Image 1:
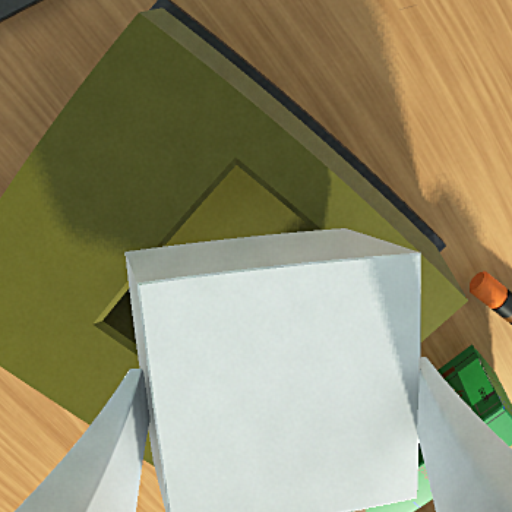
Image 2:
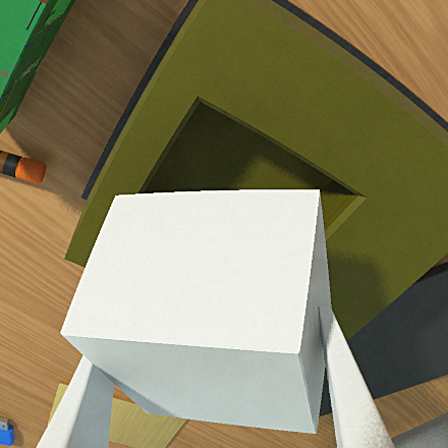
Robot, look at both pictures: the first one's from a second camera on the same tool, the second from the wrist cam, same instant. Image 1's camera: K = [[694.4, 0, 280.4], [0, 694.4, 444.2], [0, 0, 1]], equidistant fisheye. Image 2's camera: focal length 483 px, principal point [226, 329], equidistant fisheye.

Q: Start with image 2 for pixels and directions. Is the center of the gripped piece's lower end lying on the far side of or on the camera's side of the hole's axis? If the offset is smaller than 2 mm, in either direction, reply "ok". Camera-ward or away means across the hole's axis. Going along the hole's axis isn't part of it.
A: ok
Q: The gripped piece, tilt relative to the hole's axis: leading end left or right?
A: Right
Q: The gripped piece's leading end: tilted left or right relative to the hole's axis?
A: Right
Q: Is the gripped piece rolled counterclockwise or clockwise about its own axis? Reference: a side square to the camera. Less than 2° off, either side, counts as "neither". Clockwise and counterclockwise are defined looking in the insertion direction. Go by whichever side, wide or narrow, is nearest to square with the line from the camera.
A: Counterclockwise
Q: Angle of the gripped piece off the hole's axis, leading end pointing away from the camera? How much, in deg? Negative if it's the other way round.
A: -15
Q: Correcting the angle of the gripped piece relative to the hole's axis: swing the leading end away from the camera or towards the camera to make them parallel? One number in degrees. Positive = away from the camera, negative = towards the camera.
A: 15
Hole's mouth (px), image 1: [247, 312]
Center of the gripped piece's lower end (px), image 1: [246, 344]
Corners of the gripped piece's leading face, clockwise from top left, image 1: [124, 251], [344, 228], [350, 427], [153, 460]
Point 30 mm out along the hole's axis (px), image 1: [246, 368]
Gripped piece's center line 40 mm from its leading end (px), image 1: [289, 397]
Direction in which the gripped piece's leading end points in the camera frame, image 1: [-0.26, -0.39, 0.88]
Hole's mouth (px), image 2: [232, 220]
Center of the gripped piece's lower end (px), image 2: [234, 254]
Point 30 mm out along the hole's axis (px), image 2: [234, 281]
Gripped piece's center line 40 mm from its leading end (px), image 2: [205, 379]
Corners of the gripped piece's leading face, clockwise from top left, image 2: [116, 194], [319, 188], [331, 307], [177, 299]
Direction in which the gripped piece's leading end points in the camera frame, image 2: [0.19, -0.88, 0.44]
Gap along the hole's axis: 18 mm
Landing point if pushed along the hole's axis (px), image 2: [233, 219]
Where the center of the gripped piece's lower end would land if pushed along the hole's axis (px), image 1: [247, 313]
